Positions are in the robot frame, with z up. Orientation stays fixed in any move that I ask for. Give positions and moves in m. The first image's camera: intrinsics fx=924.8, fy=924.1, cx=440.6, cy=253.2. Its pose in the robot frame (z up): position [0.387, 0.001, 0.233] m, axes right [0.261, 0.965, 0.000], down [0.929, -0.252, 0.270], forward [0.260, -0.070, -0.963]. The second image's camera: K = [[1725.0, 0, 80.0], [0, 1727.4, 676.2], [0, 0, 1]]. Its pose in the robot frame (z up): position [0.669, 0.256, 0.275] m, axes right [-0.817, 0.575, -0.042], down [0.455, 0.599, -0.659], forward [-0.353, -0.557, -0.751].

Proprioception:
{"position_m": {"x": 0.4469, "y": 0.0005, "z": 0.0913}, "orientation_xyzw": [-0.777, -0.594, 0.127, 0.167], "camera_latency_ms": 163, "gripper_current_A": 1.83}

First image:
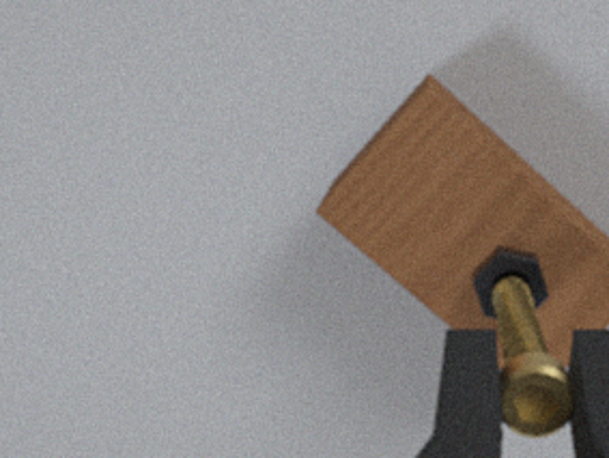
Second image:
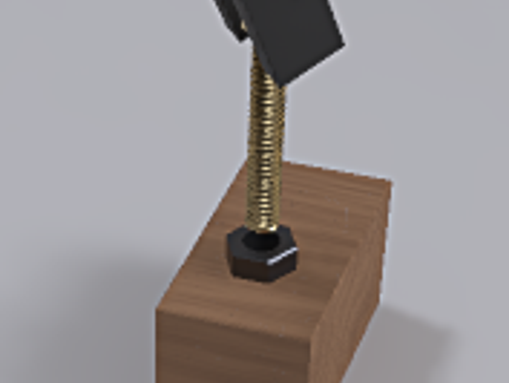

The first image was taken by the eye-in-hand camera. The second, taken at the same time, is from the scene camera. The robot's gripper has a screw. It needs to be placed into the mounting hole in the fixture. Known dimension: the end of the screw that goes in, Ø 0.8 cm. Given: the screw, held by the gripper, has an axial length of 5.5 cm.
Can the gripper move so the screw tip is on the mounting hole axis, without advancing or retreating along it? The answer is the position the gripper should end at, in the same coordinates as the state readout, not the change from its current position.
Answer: {"x": 0.4471, "y": 0.0008, "z": 0.0913}
